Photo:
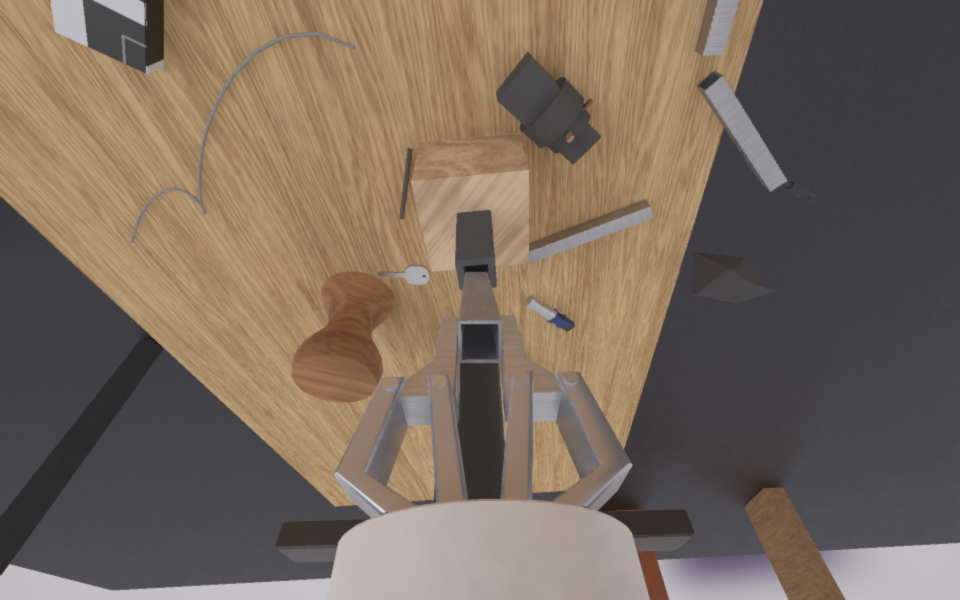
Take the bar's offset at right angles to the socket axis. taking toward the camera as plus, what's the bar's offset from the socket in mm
+2 mm

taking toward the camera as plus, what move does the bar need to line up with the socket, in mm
-2 mm

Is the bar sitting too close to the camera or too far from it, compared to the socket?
Too close

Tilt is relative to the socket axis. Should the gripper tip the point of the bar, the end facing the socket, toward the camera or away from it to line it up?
Toward the camera

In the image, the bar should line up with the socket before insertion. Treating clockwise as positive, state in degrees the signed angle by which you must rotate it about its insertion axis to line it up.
-5.7°
